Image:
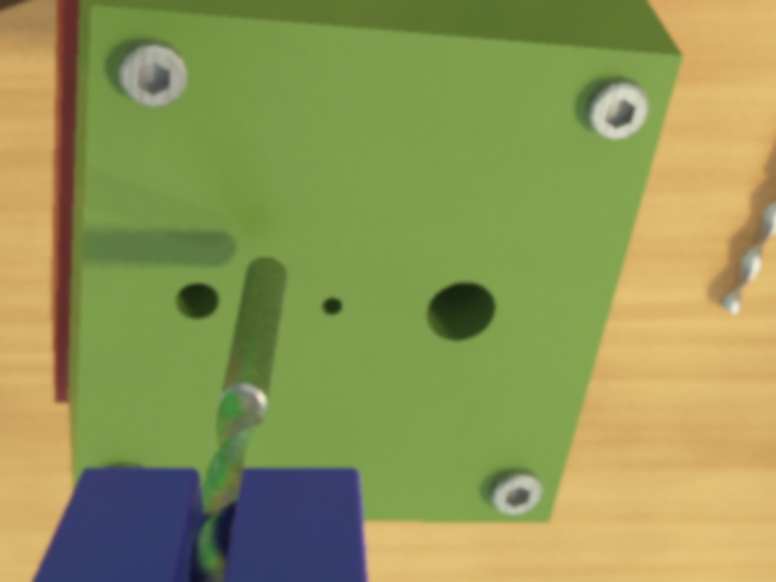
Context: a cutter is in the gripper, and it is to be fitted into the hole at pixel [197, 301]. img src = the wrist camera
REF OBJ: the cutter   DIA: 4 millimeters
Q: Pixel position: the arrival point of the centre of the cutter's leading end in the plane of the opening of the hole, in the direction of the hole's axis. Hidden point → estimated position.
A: (262, 248)
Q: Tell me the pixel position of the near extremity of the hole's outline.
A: (193, 283)
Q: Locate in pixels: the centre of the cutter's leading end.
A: (267, 273)
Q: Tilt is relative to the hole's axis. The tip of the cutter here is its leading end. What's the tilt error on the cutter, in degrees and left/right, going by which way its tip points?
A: 11° right
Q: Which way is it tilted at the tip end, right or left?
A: right
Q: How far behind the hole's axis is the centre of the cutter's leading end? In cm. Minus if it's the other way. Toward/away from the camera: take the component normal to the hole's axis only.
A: -0.49
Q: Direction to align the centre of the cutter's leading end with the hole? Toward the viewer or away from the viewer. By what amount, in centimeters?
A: 0.49 cm away
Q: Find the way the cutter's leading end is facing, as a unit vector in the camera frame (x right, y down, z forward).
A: [0.00, -0.62, 0.78]
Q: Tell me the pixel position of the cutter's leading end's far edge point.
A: (269, 288)
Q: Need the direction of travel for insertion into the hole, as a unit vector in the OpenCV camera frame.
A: [-0.19, -0.68, 0.71]
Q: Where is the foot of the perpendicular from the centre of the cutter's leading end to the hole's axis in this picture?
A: (201, 326)
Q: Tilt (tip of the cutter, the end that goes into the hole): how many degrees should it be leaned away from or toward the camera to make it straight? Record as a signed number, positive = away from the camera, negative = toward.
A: -6°
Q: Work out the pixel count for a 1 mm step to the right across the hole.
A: 10.1
